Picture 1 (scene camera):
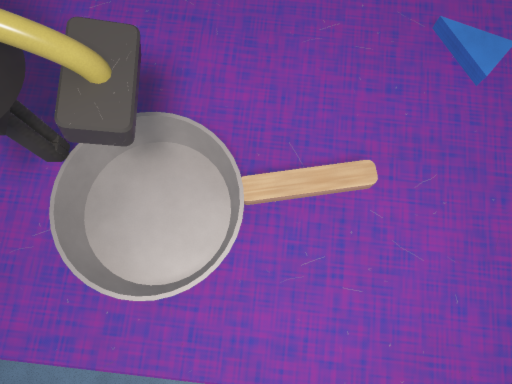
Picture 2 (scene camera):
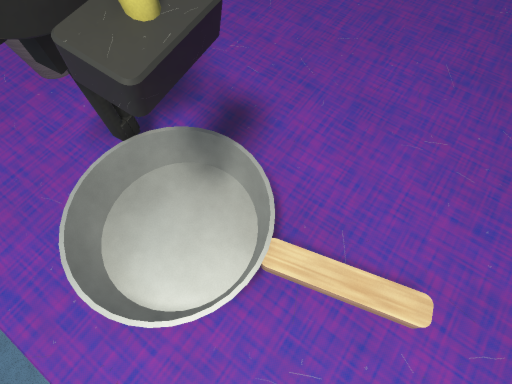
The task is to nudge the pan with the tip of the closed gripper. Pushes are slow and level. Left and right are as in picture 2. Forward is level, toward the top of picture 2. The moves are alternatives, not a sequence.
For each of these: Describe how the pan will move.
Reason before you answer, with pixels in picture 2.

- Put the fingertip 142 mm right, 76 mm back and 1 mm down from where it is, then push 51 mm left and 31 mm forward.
Center of mass: (186, 227)
Path: (289, 209) to (226, 175)
Looking along the push, its line passes 51 mm right of the center of mass.
Pushing on the right turns it counterclockwise.
Answer: It slides, and turns counterclockwise by about 30° (seen from above).

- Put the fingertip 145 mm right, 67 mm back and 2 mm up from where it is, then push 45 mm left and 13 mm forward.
Center of mass: (186, 227)
Path: (292, 197) to (236, 182)
Looking along the push, its line passes 42 mm right of the center of mass.
Pushing on the right turns it counterclockwise.
Answer: It slides, and turns counterclockwise by about 15° (seen from above).

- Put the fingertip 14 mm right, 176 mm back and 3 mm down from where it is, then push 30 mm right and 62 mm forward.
Center of mass: (186, 227)
Path: (100, 352) to (159, 258)
The line of the push goes through the center of mass.
That leaves almost no lever to turn it.
Answer: It slides along with almost no turn.
